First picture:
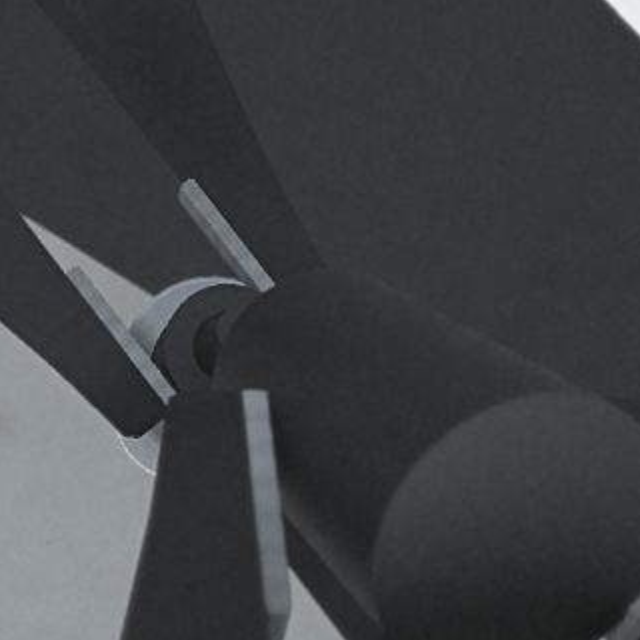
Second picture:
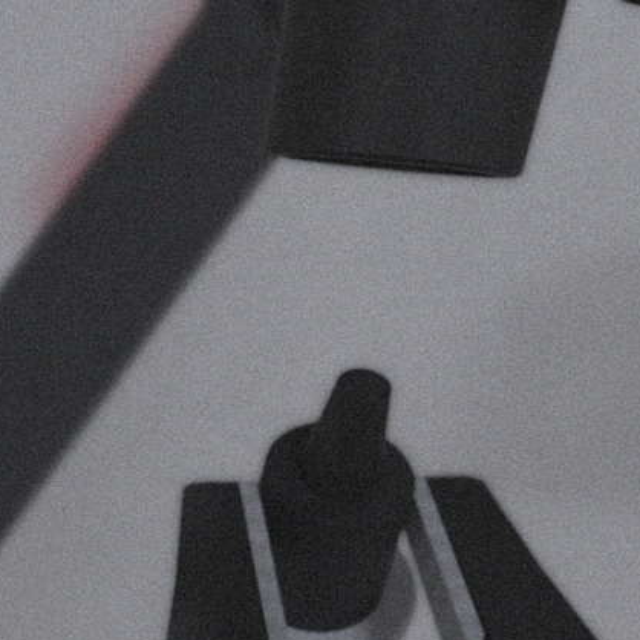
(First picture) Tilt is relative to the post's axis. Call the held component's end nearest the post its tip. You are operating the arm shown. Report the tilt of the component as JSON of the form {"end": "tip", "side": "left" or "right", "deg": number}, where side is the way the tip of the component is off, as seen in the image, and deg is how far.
{"end": "tip", "side": "left", "deg": 11}
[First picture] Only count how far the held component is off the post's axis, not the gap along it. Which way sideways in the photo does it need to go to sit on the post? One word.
left
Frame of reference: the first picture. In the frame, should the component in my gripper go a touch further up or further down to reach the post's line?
up
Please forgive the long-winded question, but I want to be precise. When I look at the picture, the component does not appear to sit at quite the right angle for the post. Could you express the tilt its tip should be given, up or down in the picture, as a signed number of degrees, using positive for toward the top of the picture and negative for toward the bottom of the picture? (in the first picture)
-25°
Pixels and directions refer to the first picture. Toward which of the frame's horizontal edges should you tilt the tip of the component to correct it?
Toward the bottom edge
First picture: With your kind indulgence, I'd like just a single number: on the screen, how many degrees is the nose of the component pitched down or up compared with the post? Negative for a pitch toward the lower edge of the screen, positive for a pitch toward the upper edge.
+25°
